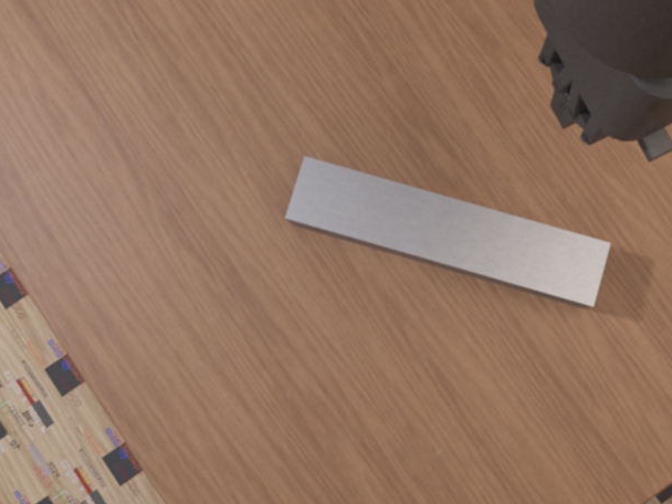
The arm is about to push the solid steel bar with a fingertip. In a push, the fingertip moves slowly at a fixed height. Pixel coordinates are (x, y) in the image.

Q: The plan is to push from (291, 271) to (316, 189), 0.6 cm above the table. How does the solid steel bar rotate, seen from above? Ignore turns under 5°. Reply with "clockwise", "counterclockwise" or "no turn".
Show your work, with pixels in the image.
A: In the image, it goes mostly up.
The center of mass is at (447, 234).
The push's line passes left of the center of mass.
Pushing up, left of the center of mass, turns it clockwise.
Answer: clockwise
